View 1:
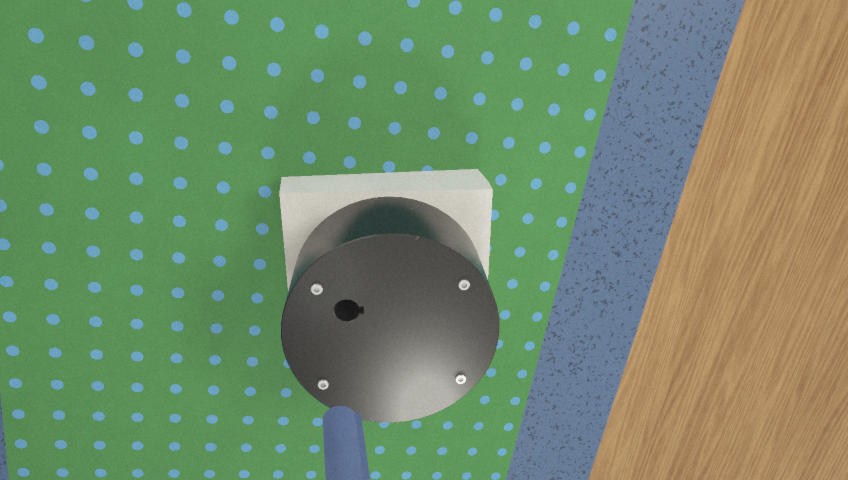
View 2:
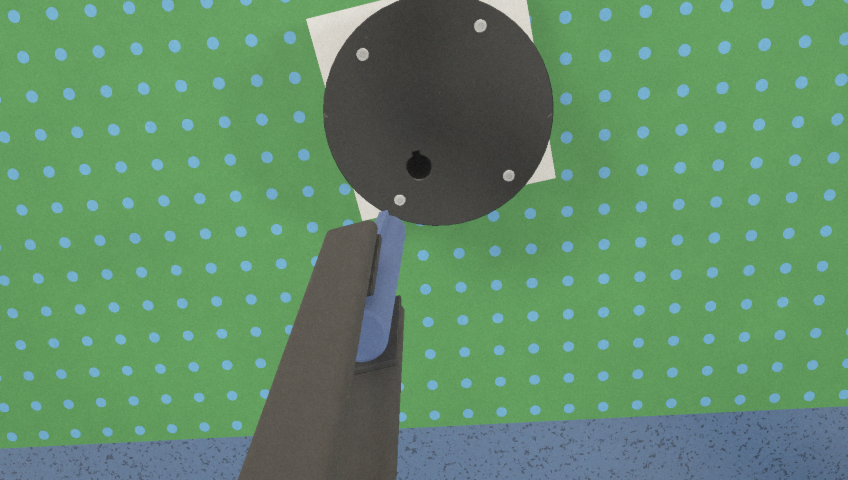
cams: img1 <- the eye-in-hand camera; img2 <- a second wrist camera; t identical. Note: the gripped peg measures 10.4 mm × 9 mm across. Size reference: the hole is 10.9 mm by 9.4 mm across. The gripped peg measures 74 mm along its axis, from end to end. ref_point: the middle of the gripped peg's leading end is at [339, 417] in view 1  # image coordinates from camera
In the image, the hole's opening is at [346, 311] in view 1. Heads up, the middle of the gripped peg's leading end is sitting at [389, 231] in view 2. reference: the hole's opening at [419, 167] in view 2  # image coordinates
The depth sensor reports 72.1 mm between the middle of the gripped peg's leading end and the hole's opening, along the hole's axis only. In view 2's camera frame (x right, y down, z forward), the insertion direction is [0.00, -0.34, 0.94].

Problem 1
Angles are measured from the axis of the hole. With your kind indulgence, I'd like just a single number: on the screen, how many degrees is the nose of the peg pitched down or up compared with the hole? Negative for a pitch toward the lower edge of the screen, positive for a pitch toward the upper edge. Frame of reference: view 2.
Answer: -6.1°
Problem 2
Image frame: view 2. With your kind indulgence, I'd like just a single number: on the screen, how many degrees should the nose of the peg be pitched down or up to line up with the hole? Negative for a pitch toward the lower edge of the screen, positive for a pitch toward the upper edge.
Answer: +6.1°
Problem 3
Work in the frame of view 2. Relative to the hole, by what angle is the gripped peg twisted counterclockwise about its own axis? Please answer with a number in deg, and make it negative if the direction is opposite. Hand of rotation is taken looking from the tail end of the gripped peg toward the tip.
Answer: 2.1
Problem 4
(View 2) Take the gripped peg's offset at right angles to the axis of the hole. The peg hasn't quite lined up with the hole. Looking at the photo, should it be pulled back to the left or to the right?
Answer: It should be pulled back to the right.
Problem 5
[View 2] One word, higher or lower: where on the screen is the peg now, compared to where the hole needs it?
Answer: lower
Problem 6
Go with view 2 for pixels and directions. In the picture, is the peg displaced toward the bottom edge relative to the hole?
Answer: Yes
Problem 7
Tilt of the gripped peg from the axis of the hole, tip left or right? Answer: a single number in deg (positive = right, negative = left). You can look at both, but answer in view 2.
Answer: 0.5
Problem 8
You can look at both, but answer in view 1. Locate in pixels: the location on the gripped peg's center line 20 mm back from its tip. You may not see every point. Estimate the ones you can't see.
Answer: [343, 471]
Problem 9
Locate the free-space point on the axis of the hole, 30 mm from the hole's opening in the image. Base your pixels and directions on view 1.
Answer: [343, 354]
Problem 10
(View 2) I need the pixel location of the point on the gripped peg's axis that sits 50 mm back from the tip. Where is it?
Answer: [373, 288]
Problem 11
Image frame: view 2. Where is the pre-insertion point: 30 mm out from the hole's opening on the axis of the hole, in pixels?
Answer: [418, 188]
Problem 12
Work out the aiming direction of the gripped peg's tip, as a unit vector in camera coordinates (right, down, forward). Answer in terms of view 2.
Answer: [0.01, -0.24, 0.97]
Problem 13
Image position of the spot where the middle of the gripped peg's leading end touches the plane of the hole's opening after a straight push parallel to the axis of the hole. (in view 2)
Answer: [399, 169]
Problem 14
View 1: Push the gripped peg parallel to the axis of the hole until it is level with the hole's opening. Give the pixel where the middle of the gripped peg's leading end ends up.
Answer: [348, 293]
